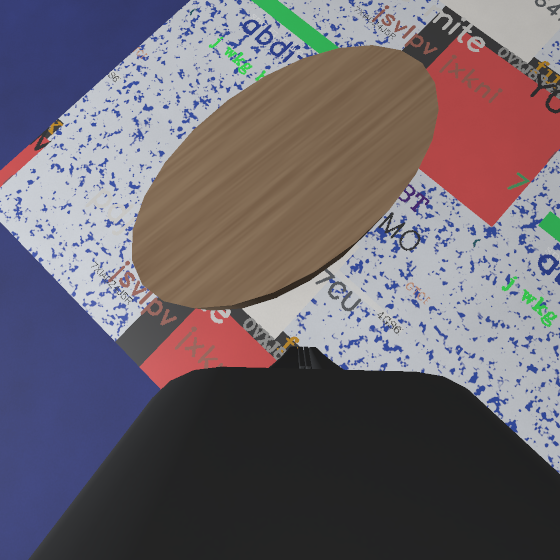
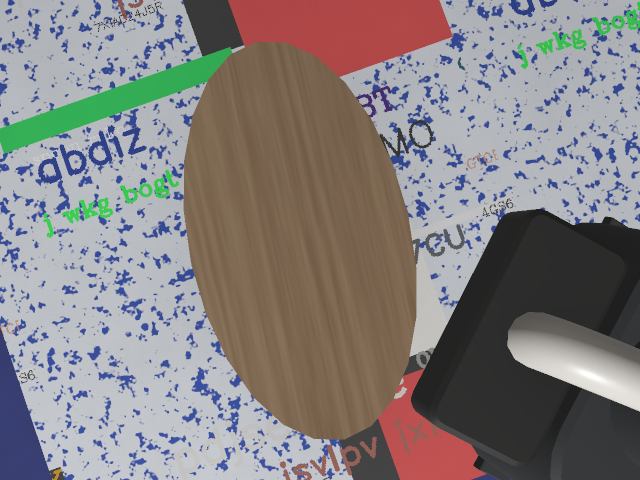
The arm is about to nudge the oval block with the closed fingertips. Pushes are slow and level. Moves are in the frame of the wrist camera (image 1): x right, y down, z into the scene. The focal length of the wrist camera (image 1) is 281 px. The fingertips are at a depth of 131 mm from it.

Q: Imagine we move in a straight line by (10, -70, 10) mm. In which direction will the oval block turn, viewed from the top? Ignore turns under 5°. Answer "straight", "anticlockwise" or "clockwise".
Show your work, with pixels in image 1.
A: The push goes from (302, 361) to (321, 215).
In image 1, it goes mostly up.
The center of mass is at (288, 184). Projected to the push's height, it's at (288, 189).
The push's line passes right of the center of mass.
Pushing up, right of the center of mass, turns it counterclockwise.
Answer: anticlockwise

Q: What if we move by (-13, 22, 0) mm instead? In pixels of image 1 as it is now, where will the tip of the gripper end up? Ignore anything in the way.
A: (273, 408)

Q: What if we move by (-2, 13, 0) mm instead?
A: (298, 390)

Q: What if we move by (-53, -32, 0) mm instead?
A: (187, 292)

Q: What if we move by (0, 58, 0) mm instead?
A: (302, 486)

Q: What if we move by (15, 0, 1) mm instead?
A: (335, 361)

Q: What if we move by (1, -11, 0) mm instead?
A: (305, 338)
